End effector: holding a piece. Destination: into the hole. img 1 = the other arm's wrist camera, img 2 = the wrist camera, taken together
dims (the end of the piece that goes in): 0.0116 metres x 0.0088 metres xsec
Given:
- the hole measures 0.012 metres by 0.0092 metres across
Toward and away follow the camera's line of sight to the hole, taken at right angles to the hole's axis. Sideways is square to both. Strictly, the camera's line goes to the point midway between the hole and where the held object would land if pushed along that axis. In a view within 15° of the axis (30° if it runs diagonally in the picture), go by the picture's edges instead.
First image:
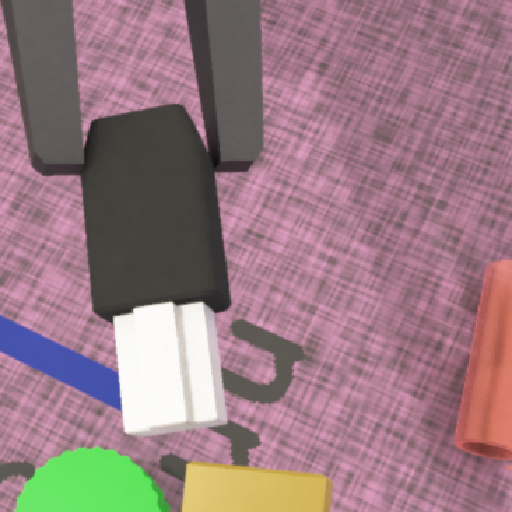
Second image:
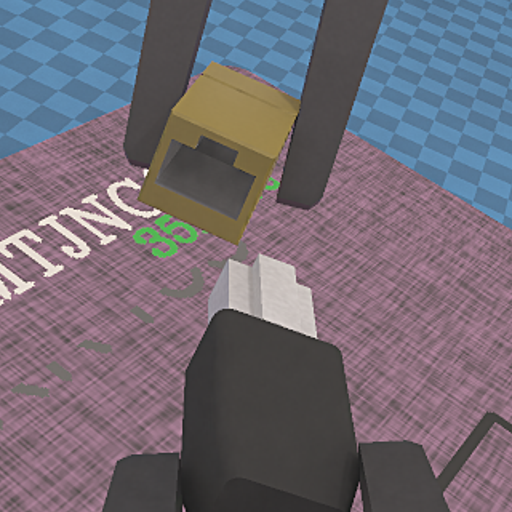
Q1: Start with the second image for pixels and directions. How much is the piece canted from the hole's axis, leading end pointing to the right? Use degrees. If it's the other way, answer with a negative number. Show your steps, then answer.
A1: Leading end at (259, 292)
30 mm back along its center line: (268, 448)
If it were straight, that would be at (205, 426)
The difference has a component of 66.4 px to the right
At about 9.54 px/mm, that's 66.4 / 9.54 = 7.0 mm
Its rear end leans asin(7.0 / 30) = 13° that way, so its leading end points to the left
Final answer: -13
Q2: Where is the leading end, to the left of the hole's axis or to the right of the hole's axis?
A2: right
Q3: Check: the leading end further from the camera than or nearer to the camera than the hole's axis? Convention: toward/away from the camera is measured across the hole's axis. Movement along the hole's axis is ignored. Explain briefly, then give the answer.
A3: The second image: leading end at (259, 292), hole at (204, 179)
The first image: leading end at (177, 429), hole at (264, 470)
Let g be the gap along the axis, d the offset away from the second image's camera, and s the offset to the right in the second image
s ≈ 13.0 mm
In the second image it looks 8.6 mm out along the axis: 0.44 g + 0.89 d - 0.09 s = 8.6
In the first image it looks 3.9 mm out along the axis: 1.0 g - 0.03 d = 3.9
Solving: g = 4.2 mm, d = 8.9 mm
Final answer: further
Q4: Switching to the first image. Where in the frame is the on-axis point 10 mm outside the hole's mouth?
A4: (273, 381)
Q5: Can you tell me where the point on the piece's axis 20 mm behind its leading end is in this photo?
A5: (160, 275)
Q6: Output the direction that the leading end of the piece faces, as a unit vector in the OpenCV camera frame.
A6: [0.13, 0.96, -0.25]
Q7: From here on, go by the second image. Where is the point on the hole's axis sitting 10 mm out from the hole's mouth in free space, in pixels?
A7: (185, 210)
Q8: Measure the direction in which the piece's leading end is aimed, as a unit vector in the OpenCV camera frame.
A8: [-0.02, -0.41, 0.91]
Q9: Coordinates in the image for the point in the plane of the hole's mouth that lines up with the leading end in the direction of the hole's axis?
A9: (265, 277)
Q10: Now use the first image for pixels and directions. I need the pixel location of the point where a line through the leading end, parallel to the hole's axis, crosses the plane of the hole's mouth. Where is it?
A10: (173, 463)
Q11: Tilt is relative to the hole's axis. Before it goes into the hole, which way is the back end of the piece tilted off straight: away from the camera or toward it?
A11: The back end is tilted 2° away from the camera.
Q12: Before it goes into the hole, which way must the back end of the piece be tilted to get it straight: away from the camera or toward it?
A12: The back end must be tilted 2° toward the camera.
